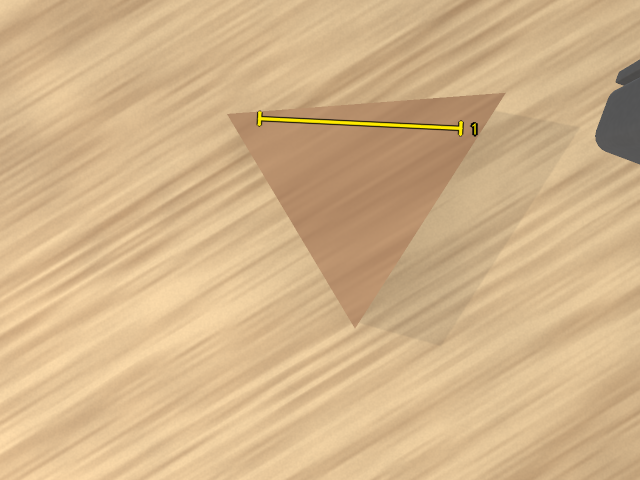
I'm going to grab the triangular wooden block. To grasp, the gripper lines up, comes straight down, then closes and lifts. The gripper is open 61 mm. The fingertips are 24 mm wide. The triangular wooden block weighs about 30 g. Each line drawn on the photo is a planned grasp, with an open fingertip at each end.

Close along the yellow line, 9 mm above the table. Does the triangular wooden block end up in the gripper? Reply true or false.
false

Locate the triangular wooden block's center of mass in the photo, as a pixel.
[360, 182]
